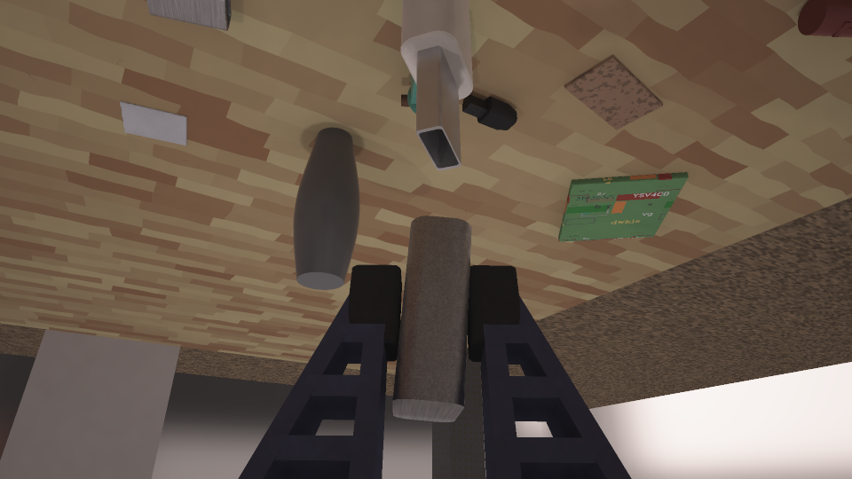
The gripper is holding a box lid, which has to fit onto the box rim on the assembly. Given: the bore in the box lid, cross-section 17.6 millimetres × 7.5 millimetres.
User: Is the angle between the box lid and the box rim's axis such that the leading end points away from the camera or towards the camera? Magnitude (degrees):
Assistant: Away, 0.4°
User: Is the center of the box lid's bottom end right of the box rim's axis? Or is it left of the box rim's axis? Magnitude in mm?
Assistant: 0 mm
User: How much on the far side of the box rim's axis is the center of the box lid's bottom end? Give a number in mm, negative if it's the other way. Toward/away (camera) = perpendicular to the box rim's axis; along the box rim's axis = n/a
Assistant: -3
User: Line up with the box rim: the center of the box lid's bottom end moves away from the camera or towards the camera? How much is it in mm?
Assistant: Away, 3 mm
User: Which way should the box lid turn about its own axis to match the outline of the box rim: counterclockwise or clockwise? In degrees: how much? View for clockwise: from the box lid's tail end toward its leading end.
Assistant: Counterclockwise, 21.8°
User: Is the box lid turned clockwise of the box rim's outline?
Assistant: Yes.
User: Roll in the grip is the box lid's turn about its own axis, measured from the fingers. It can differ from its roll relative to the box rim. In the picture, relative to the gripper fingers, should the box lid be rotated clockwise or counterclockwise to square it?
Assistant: It should be rotated counterclockwise.
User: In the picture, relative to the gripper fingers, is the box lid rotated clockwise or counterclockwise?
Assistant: It's rotated clockwise.
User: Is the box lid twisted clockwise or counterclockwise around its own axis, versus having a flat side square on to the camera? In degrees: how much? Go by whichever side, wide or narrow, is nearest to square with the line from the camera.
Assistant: Clockwise, 2.2°
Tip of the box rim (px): (439, 149)
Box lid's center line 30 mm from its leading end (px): (427, 398)
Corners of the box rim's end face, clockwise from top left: (414, 131), (441, 125), (462, 166), (437, 171)
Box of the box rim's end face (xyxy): [414, 125, 462, 171]
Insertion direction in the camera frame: [0.00, -0.89, 0.46]
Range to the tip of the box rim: 11.9 cm
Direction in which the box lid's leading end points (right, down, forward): [0.08, -0.88, 0.46]
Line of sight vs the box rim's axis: 53.4°
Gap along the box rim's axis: 25 mm
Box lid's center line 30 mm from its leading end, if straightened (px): (440, 398)
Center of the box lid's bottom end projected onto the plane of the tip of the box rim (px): (437, 140)
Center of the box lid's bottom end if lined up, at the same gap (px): (441, 249)
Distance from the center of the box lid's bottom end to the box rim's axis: 3 mm
